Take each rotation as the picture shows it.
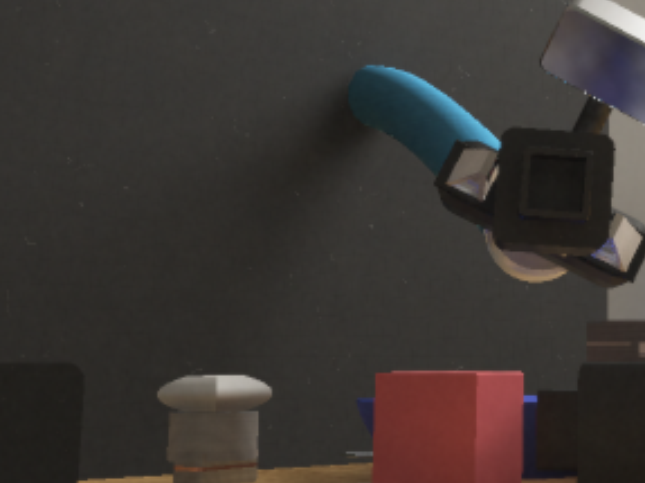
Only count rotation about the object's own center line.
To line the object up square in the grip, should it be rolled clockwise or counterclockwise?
clockwise

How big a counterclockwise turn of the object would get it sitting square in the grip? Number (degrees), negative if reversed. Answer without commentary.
-22
